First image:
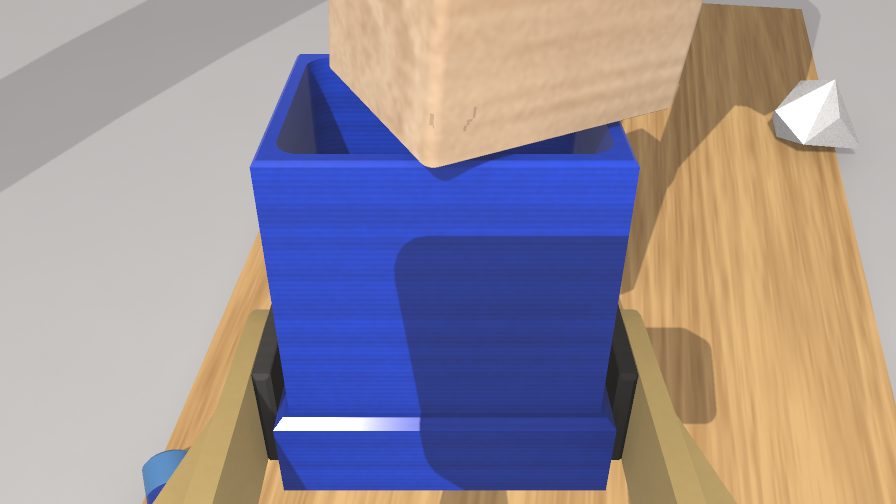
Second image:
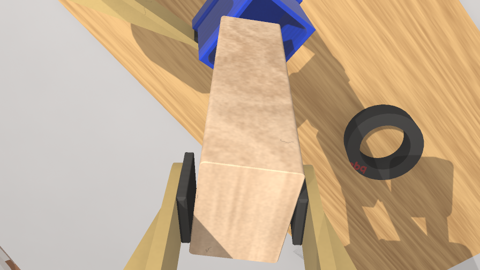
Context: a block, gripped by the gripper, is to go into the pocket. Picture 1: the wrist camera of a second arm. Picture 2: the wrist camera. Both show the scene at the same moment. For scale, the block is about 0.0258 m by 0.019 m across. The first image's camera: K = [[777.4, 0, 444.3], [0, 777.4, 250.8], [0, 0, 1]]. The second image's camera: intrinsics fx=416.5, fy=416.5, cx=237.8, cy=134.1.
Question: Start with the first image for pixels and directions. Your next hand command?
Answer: Swing the block's rear end 5° left and 5° away from the camera, pivoting on its tip. Roll it 30° clockwise, as seen from its rear end. Move the block 5 mm left and 1 mm away from the camera. Then slide it straight in.
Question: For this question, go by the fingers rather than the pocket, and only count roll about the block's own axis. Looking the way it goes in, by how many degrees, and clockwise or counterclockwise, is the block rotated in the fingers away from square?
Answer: It's rotated 8° clockwise away from square.
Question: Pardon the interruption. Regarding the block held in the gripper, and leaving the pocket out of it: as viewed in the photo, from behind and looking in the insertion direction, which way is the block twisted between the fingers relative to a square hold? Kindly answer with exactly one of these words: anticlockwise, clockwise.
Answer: clockwise
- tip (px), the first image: (499, 86)
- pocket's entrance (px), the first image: (444, 100)
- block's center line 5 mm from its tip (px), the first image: (506, 34)
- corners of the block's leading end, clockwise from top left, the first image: (326, 65), (551, 24), (676, 107), (427, 171)
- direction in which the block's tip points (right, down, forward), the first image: [-0.08, 0.77, 0.63]
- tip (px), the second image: (244, 56)
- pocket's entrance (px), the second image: (257, 45)
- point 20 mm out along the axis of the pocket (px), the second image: (265, 72)
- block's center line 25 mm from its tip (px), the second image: (244, 95)
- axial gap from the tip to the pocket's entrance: 2 mm
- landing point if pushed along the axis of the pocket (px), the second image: (244, 54)
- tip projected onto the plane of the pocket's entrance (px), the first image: (498, 106)
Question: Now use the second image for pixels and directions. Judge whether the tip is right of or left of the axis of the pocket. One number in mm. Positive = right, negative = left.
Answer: -5
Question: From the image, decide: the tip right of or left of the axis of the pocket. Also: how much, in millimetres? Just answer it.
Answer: 5 mm left
